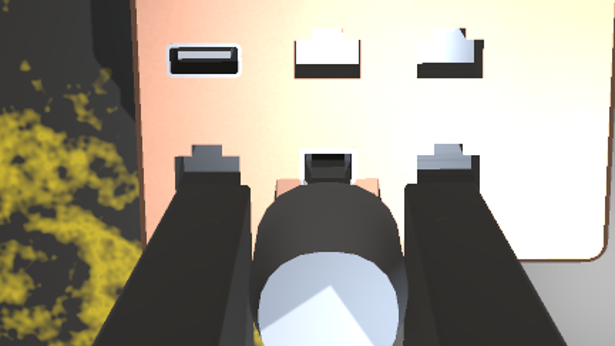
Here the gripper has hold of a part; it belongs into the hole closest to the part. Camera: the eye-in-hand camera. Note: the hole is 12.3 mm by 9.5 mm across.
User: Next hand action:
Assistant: It's lined up and straight, so slide it straight in.

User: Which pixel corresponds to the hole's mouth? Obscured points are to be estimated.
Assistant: [327, 59]

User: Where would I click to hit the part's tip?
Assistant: [327, 205]

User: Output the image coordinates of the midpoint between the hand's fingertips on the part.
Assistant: [328, 269]

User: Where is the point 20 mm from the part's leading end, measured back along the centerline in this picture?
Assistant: [328, 264]

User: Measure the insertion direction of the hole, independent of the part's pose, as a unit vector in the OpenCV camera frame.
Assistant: [-0.02, -0.24, 0.97]

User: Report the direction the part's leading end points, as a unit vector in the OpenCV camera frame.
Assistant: [-0.02, -0.24, 0.97]

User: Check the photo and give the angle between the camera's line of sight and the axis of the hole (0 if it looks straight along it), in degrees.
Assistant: 11°

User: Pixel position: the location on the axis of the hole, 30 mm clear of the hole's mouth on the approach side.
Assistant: [327, 94]

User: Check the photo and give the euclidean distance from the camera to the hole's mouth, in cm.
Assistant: 23.3 cm

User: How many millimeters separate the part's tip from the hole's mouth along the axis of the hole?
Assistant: Unclear from nearly end-on: probably 86 to 110 mm. A side view would settle it.

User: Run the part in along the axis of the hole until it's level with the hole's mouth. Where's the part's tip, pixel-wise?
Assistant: [327, 59]

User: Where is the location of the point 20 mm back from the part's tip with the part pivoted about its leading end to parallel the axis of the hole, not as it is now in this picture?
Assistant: [327, 265]

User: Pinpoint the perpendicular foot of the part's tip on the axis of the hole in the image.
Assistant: [327, 205]
